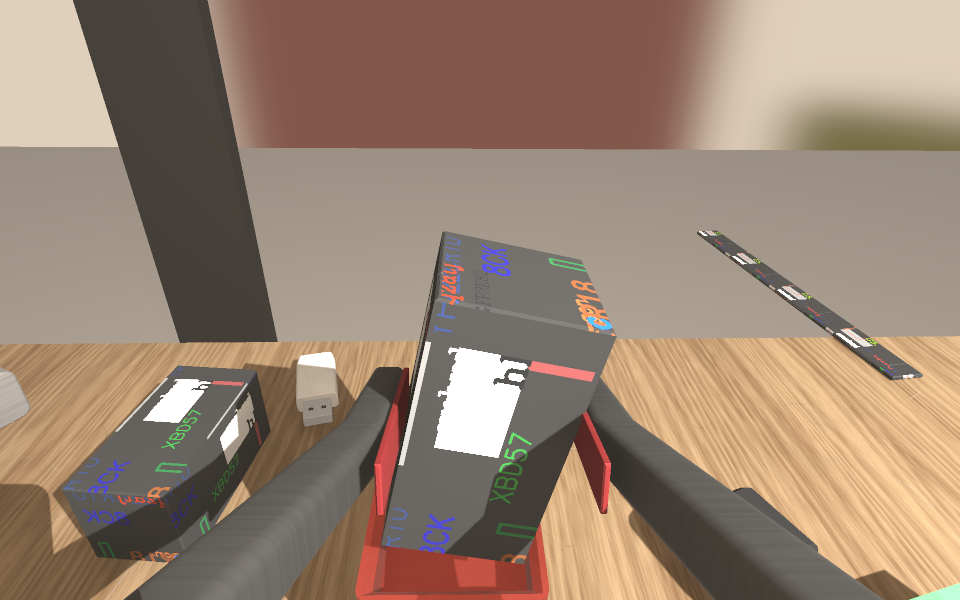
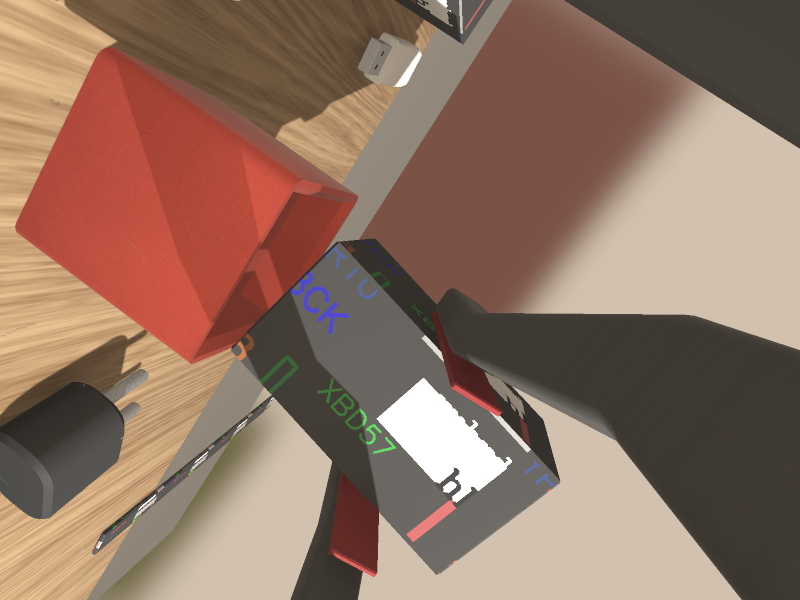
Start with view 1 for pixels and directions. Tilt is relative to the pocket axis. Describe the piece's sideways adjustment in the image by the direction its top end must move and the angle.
Left, 12°
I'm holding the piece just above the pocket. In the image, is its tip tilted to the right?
No
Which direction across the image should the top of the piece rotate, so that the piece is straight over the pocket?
Left
